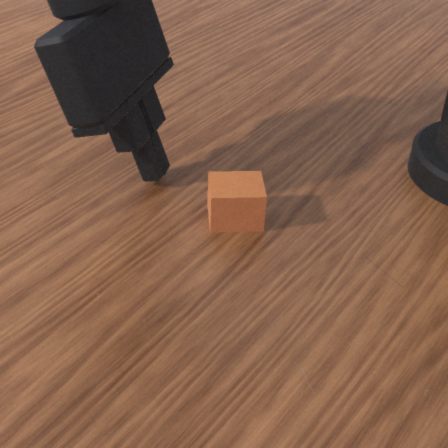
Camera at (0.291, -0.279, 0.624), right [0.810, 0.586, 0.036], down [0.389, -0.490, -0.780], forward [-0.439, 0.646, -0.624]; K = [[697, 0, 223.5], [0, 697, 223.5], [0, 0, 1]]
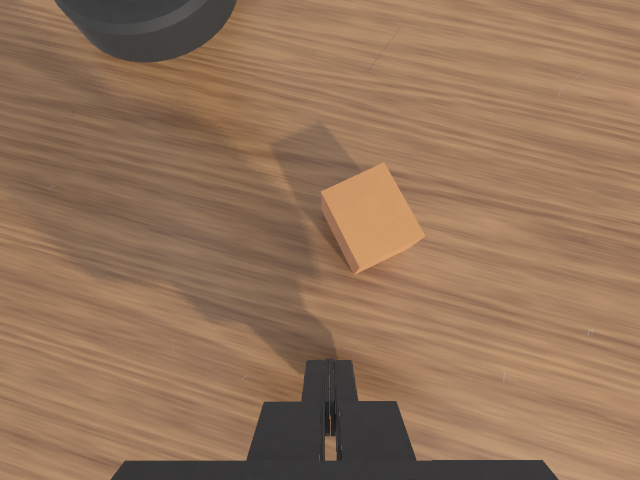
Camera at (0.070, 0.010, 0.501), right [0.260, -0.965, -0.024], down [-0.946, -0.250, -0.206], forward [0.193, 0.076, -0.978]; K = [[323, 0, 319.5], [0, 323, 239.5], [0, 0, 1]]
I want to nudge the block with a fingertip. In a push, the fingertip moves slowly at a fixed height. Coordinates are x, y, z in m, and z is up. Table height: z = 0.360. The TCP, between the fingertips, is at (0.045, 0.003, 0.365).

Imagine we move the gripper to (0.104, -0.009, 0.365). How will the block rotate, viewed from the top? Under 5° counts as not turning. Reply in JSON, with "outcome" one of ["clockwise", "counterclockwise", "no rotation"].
{"outcome": "counterclockwise"}

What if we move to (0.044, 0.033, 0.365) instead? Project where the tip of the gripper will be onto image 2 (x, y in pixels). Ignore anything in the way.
(254, 356)
